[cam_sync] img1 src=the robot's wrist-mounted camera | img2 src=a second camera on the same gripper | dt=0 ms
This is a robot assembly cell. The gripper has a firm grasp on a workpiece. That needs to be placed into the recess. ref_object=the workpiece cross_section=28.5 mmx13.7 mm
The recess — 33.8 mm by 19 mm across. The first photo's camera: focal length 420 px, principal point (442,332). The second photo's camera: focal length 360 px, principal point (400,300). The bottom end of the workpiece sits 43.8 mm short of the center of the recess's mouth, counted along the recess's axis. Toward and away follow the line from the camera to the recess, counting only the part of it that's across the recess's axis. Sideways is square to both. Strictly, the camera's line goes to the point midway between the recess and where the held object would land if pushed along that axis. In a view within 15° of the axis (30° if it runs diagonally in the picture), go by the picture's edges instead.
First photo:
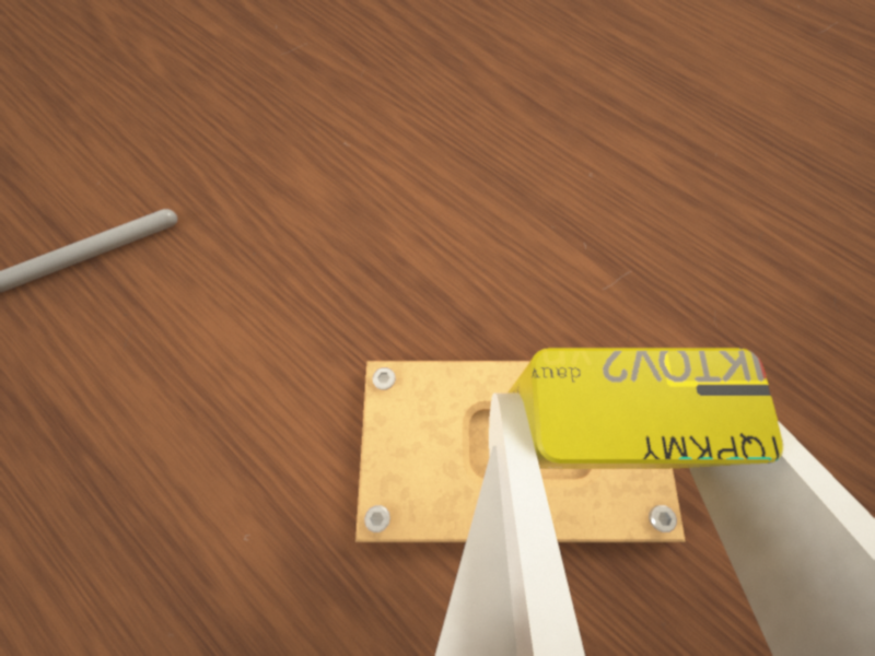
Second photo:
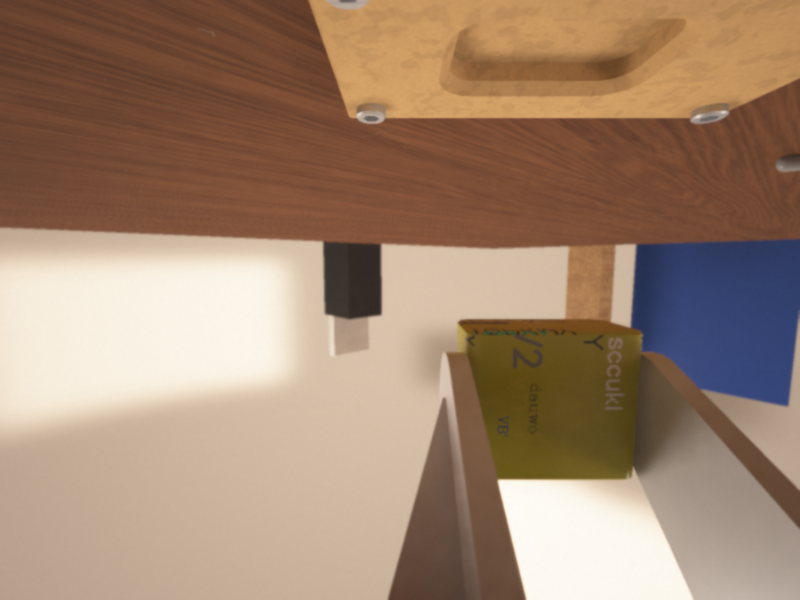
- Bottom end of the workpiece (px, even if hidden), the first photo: (586,427)
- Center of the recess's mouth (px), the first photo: (531,442)
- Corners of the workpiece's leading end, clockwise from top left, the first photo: (505,391), (659,391), (672,466), (509,466)
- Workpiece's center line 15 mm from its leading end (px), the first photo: (621,415)
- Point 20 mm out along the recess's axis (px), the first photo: (548,434)
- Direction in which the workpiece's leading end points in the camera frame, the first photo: [0.00, 0.33, 0.94]
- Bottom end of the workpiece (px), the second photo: (542,324)
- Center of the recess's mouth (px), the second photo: (554,64)
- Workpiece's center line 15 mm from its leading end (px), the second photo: (538,406)
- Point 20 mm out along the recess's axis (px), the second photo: (549,187)
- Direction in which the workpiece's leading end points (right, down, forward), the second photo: [0.00, -0.99, -0.10]
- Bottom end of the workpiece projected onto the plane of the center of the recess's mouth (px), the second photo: (553,60)
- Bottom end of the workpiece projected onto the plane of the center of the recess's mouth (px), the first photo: (534,447)
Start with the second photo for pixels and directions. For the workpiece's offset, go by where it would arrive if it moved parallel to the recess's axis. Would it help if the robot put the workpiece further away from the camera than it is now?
Yes
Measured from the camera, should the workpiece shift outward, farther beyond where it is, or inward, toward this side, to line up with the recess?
Outward
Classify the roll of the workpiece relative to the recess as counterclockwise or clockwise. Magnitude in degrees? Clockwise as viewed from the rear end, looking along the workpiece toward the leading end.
0°
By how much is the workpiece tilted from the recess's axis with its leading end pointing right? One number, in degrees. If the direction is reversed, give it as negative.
0
